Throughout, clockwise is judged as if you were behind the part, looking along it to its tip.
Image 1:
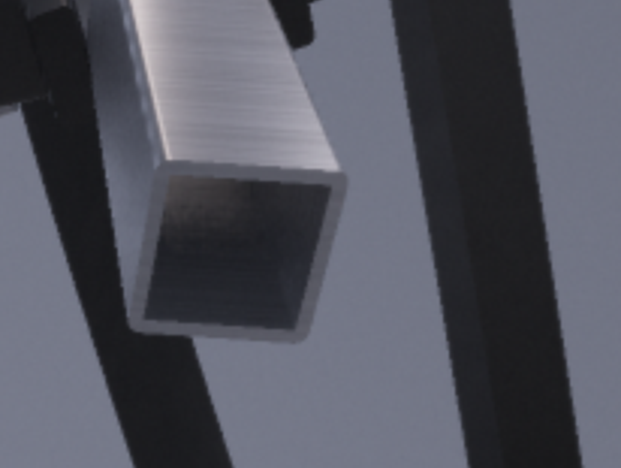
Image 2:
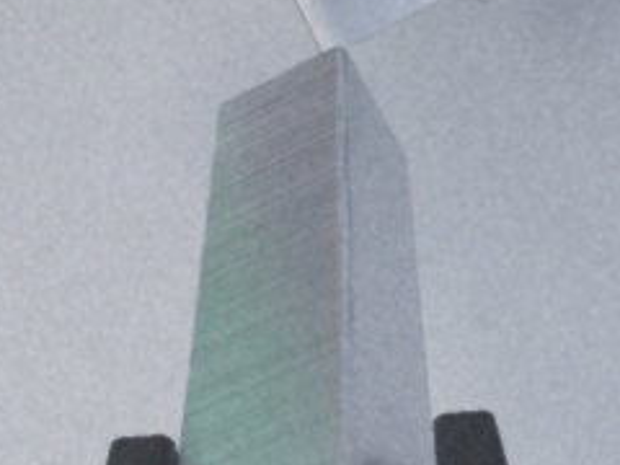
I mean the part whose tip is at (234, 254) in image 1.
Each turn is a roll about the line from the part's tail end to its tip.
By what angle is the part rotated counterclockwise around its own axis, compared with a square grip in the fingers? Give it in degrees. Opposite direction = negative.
24
